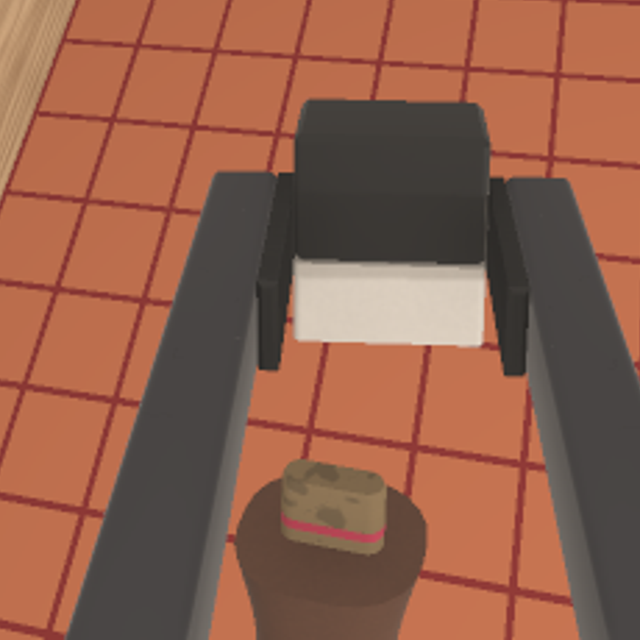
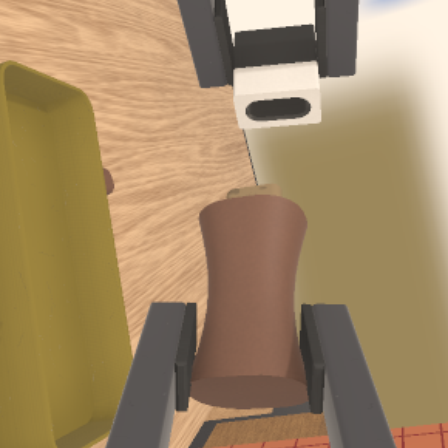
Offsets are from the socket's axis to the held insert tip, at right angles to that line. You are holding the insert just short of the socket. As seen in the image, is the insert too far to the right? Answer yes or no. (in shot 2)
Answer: No
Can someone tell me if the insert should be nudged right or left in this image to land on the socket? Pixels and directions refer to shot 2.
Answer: It should be nudged right.
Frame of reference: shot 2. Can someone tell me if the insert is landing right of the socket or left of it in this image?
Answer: It's landing left of it.
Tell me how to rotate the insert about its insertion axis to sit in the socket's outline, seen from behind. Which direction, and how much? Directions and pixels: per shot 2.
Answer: Clockwise, 10 degrees
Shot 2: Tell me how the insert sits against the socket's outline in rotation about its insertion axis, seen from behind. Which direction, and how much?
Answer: Counterclockwise, 10 degrees
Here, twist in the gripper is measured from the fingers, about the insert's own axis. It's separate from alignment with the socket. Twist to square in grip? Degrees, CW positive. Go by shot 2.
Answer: +18°
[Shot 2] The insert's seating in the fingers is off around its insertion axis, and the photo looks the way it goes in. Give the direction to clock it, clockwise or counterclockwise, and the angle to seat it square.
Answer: clockwise, 18°
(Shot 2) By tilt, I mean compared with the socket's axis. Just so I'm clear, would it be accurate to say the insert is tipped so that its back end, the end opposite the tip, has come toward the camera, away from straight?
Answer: No
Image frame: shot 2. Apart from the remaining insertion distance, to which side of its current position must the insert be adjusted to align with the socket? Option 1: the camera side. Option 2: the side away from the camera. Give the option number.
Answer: 1
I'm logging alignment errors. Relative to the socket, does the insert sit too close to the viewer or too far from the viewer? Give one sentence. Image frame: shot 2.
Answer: It sits too far from the viewer.
